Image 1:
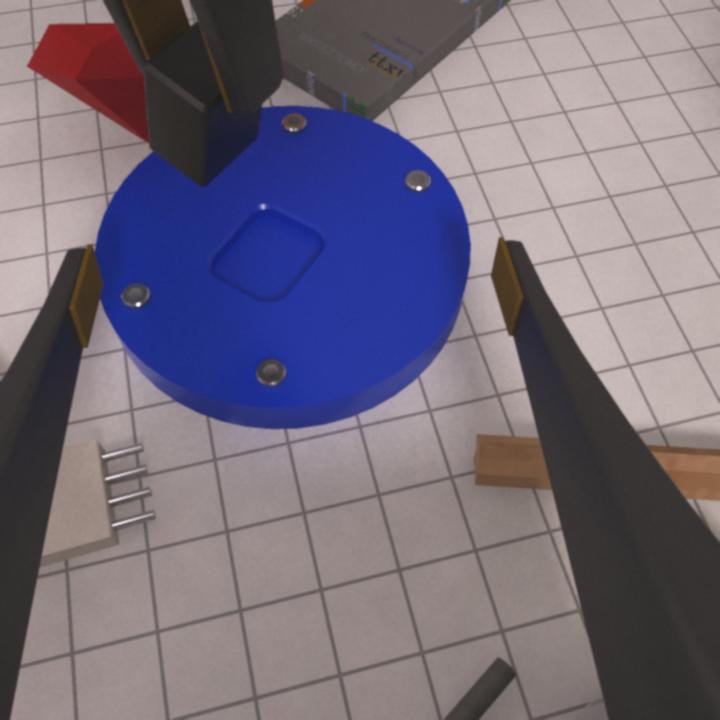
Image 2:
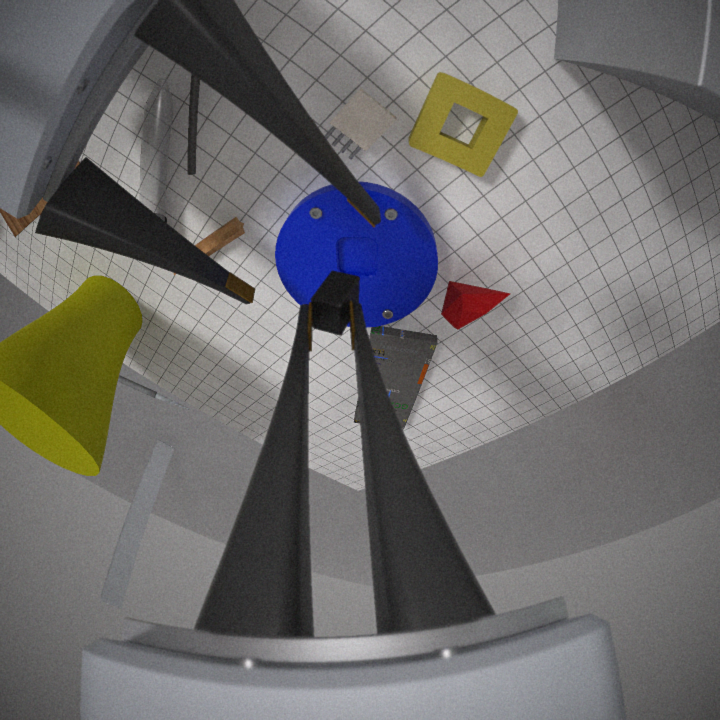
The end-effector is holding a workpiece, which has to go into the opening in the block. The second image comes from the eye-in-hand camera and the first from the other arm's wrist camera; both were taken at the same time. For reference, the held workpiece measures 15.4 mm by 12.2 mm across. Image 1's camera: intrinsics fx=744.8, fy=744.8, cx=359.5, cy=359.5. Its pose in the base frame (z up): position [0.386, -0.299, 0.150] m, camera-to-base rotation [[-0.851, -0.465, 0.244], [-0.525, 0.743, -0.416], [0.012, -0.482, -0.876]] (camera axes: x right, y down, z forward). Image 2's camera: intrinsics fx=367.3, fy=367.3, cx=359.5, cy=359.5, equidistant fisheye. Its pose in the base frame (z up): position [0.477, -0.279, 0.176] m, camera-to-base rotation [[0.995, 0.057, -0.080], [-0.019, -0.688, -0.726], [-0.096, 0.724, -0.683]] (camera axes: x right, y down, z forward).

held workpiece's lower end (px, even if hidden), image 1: [204, 143]
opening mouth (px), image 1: [267, 251]
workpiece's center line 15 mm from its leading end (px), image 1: [206, 83]
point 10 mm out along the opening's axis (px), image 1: [263, 223]
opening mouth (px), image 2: [356, 257]
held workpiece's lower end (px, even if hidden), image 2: [345, 287]
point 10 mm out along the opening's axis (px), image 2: [354, 267]
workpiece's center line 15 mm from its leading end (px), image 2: [331, 309]
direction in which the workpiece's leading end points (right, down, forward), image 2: [0.33, -0.69, 0.65]
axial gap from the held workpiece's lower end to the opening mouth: 43.4 mm
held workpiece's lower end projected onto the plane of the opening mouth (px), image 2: [356, 238]
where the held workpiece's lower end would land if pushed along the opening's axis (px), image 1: [237, 285]
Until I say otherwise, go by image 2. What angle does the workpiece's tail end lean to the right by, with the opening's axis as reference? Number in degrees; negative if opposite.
-14
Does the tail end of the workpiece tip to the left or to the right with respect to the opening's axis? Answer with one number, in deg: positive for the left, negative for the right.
14
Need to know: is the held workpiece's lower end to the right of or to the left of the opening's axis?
left
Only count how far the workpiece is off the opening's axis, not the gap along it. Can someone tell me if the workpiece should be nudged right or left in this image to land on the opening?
It should be nudged right.
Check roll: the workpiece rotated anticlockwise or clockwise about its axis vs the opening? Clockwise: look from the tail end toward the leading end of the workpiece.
clockwise
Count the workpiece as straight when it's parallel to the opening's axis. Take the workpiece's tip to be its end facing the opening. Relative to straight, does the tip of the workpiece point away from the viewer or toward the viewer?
toward
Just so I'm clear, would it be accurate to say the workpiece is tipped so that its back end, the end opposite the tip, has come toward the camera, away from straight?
No
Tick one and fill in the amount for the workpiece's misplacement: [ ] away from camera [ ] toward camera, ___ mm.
Toward camera, 11.2 mm
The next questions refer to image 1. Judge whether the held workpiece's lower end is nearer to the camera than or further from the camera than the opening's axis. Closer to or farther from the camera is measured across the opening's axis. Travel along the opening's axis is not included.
nearer
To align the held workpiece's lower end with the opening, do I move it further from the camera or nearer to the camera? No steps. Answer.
further
